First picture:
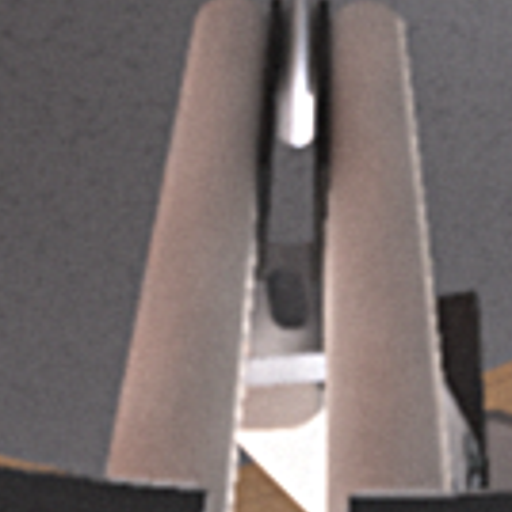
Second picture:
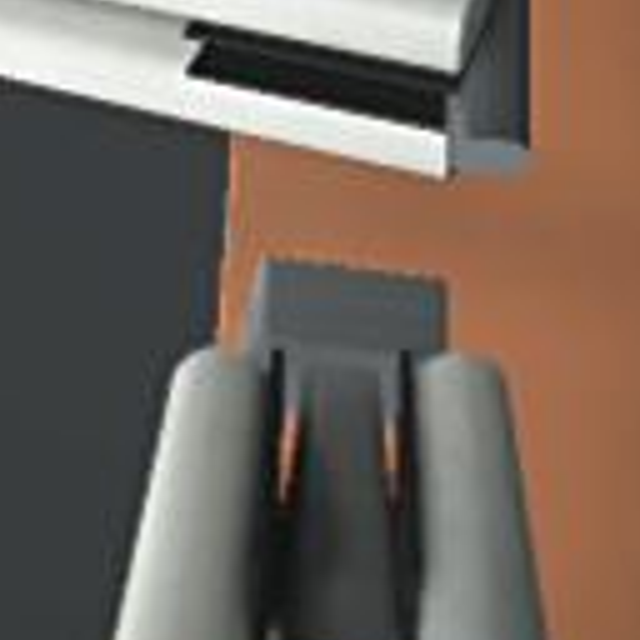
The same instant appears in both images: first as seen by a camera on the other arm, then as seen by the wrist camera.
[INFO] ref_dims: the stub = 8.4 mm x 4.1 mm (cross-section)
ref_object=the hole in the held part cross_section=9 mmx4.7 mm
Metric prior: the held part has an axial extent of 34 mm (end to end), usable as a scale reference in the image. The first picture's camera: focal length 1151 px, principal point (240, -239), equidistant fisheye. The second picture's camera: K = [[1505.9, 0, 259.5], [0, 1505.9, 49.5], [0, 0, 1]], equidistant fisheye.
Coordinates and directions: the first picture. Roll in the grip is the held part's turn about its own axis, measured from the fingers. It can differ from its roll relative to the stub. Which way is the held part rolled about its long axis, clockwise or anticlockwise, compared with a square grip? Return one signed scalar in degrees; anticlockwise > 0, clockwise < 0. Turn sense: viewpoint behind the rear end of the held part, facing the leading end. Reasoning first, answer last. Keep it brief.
Across its leading end, its midline runs from (238, 301) to (333, 296)
Square in the fingers, that would run from (238, 292) to (334, 304)
So it's rolled about 11° clockwise
Final answer: -11

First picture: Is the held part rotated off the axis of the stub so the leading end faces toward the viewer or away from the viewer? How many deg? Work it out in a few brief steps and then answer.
Leading end at (286, 298)
20 mm back along its center line: (258, 363)
If it were straight, that would be at (282, 376)
The difference has a component of 10.9 px away from the viewer
At about 6.15 px/mm, that's 10.9 / 6.15 = 1.8 mm
Its rear end leans asin(1.8 / 20) = 5° that way, so its leading end points toward the viewer
Final answer: 5 degrees toward

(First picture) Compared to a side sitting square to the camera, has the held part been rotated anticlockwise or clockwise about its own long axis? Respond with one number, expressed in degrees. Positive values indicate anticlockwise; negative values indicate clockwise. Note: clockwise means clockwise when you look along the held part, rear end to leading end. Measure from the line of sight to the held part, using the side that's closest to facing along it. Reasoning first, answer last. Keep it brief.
Across its leading end, its midline runs from (238, 301) to (333, 296)
Square to the camera, that would run from (241, 281) to (331, 315)
So it's rolled about 28° clockwise
Final answer: -28

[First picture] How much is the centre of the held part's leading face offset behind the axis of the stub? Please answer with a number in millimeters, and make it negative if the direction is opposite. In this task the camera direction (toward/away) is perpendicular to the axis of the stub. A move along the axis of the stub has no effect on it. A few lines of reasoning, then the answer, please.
The first picture: leading end at (286, 298), stub at (295, 117)
The second picture: leading end at (341, 302), stub at (486, 156)
Let g be the gap along the axis, d the offset away from the first picture's camera, and s the offset to the right in the first picture
s ≈ -0.1 mm
In the first picture it looks 22.8 mm out along the axis: 0.67 g - 0.74 d = 22.8
In the second picture it looks -12.0 mm across the axis (right is positive): 1.0 d + 0.05 s = -12.0
Solving: g = 20.8 mm, d = -12.0 mm
Final answer: -12.0

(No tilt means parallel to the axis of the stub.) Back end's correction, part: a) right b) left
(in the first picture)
a

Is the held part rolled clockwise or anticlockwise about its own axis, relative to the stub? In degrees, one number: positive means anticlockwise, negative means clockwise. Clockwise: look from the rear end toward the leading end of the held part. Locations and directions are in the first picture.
-11

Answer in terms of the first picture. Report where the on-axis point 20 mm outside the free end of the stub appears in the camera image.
(291, 219)

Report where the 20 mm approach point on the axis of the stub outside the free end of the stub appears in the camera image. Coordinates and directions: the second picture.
(479, 306)

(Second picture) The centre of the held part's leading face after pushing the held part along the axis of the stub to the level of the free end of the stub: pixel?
(363, 147)

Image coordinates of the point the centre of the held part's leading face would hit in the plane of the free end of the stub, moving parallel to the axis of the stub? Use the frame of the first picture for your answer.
(291, 196)
